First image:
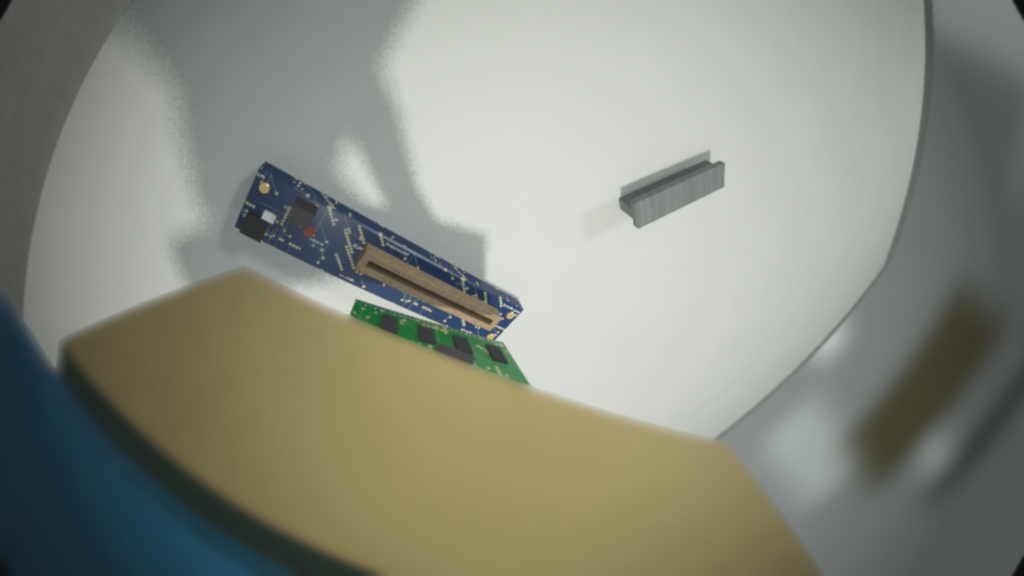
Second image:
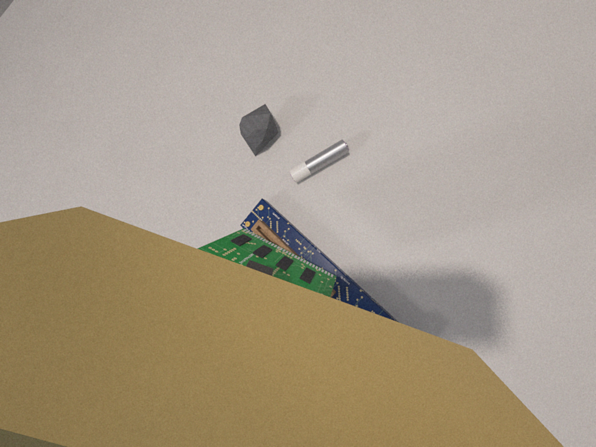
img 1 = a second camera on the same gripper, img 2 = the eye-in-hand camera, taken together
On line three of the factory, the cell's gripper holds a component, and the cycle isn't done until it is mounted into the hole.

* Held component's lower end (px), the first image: (431, 323)
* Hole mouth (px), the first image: (435, 296)
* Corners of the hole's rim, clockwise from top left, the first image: (369, 260), (493, 320), (489, 325), (365, 266)
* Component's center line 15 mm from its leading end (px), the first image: (434, 338)
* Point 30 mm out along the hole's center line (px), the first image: (447, 345)
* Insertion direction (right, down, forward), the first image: [-0.32, -0.58, 0.75]
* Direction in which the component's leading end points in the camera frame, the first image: [-0.28, -0.28, 0.92]
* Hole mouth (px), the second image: (289, 258)
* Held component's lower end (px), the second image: (288, 252)
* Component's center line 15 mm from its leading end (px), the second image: (279, 260)
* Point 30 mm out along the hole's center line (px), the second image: (269, 258)
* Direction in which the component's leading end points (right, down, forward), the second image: [0.28, -0.20, 0.94]
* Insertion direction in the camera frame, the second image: [0.32, 0.15, 0.94]
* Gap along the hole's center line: 12.1 mm
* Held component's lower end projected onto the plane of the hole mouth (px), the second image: (294, 252)
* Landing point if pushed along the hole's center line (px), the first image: (427, 305)
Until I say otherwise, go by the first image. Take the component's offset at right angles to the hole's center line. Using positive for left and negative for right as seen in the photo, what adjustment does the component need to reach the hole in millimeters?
-4.1 mm
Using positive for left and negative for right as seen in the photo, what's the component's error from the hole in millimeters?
+4.1 mm
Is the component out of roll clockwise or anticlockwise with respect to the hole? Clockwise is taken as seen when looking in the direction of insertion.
Anticlockwise
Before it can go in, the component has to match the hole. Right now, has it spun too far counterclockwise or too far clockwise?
counterclockwise
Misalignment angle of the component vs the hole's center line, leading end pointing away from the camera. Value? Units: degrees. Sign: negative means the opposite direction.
20
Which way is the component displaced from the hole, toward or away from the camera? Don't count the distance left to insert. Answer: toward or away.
away
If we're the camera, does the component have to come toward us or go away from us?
toward us
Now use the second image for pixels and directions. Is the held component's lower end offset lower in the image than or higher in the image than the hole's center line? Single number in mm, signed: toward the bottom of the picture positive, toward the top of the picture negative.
-4.1
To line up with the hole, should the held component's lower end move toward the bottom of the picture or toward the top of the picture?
Down
